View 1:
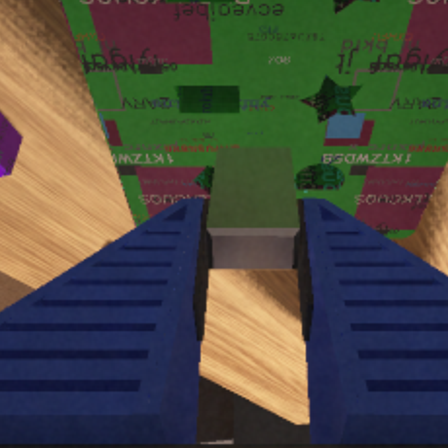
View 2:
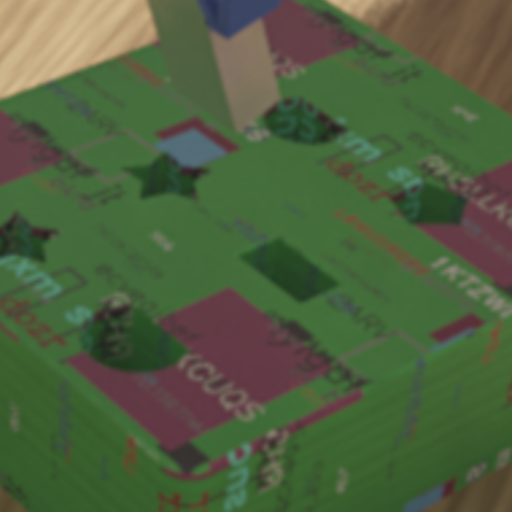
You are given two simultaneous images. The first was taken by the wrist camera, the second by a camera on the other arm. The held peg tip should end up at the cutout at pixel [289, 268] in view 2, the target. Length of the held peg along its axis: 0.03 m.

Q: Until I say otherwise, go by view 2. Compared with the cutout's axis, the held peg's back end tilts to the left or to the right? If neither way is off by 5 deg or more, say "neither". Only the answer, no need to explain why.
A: left

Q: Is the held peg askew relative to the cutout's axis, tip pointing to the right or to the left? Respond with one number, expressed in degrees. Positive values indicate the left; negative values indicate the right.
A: -15

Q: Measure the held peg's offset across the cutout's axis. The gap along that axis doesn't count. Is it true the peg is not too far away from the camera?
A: No

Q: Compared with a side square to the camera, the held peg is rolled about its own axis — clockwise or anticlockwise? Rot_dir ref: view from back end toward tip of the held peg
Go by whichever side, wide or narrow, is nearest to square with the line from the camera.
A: anticlockwise

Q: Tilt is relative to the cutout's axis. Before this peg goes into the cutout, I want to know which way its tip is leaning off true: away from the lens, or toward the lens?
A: Away from the lens

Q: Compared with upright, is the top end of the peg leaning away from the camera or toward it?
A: toward

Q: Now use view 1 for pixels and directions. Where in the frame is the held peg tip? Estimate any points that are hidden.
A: [254, 163]

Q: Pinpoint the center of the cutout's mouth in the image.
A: [208, 100]

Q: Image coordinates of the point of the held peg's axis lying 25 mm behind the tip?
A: [253, 235]

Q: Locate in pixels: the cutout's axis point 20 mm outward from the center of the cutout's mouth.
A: [204, 166]

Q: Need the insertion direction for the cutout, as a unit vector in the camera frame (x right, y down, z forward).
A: [0.00, -0.85, 0.53]

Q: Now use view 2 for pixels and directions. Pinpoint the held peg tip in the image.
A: [227, 97]

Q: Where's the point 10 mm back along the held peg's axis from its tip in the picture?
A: [212, 43]

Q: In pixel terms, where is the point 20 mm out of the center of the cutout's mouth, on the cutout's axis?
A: [304, 148]

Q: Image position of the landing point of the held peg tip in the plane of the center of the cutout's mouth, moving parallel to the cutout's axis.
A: [213, 247]

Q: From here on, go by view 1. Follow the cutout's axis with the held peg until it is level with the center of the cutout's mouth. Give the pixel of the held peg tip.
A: [253, 80]
